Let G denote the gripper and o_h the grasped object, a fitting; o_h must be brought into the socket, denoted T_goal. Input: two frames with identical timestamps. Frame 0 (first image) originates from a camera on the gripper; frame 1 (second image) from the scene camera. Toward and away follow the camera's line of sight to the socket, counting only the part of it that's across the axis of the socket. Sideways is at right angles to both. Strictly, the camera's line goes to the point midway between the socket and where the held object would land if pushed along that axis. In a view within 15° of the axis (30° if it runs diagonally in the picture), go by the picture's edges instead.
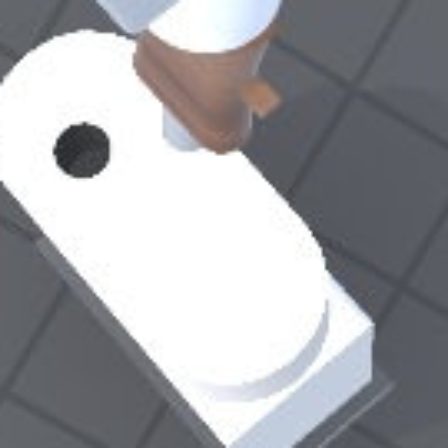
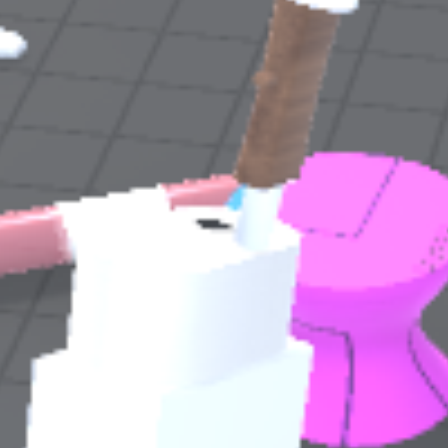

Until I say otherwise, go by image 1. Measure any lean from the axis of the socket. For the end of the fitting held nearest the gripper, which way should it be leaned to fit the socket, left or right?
left
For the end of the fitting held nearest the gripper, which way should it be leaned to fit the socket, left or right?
left
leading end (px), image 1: (187, 129)
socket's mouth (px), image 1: (82, 150)
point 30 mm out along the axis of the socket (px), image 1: (39, 80)
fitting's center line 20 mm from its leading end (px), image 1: (194, 71)
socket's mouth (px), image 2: (214, 225)
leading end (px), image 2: (251, 243)
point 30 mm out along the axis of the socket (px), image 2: (235, 54)
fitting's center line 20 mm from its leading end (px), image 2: (277, 135)
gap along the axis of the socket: 0.001 m
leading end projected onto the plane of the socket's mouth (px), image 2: (250, 248)
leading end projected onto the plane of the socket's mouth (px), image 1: (187, 130)
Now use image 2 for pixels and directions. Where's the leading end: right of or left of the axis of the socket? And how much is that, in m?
0.007 m right
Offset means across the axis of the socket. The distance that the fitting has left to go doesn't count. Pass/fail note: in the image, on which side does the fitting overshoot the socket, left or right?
Right
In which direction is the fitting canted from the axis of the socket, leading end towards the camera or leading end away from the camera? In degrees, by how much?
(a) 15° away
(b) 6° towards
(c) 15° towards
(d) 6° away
d
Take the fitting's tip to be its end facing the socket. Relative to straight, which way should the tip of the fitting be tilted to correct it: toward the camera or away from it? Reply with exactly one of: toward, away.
toward
